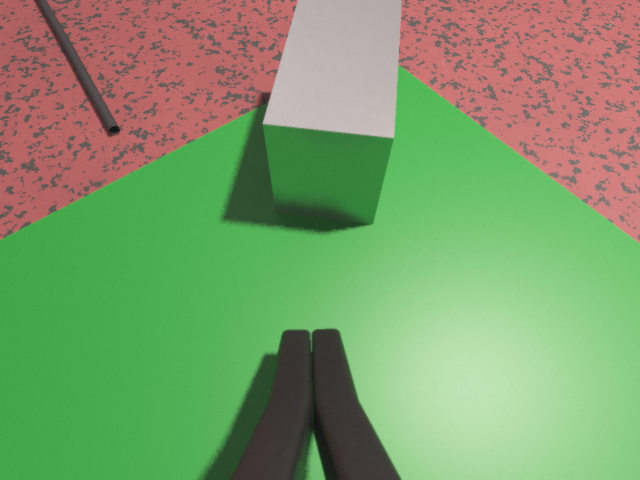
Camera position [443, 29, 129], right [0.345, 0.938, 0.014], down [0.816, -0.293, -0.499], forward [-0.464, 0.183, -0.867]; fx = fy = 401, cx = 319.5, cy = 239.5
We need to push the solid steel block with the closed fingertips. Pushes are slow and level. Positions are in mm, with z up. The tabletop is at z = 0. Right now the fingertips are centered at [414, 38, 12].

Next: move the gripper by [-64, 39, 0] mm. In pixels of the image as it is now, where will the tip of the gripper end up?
[350, 156]

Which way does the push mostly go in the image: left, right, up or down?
up

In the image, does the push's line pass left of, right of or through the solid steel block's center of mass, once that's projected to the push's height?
Right of it

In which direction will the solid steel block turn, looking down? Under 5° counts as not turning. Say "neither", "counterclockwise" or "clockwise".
counterclockwise
